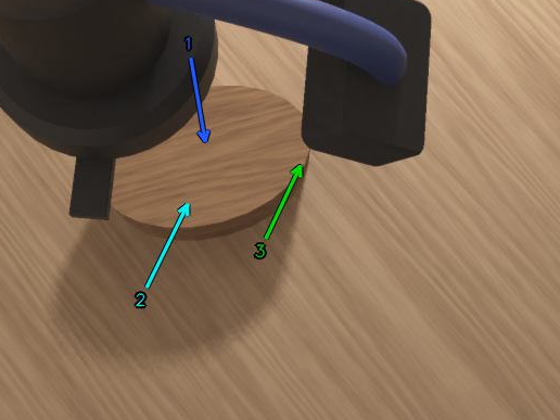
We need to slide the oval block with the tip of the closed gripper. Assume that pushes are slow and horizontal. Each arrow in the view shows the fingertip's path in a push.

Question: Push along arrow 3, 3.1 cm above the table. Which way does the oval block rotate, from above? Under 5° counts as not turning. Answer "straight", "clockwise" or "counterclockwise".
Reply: counterclockwise
